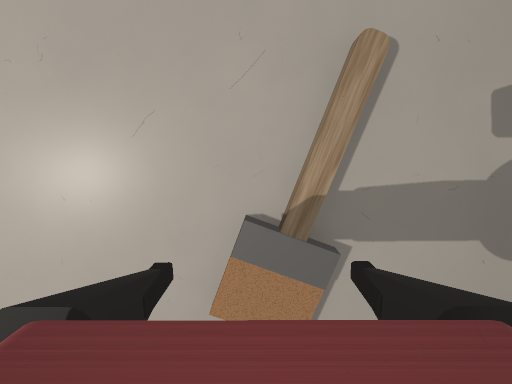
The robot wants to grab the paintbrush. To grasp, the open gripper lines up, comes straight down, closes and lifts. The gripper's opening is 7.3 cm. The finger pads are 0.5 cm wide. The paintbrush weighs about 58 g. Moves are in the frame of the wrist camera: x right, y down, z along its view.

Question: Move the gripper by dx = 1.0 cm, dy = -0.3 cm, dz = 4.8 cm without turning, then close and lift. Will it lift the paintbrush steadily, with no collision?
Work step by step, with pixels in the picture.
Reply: Open fingertips: (216, 240) and (336, 239)
Their height above the table: 1.9 cm
Way in: clear.
Between the pads: nothing. They close 0.6 cm short of it.
Answer: No
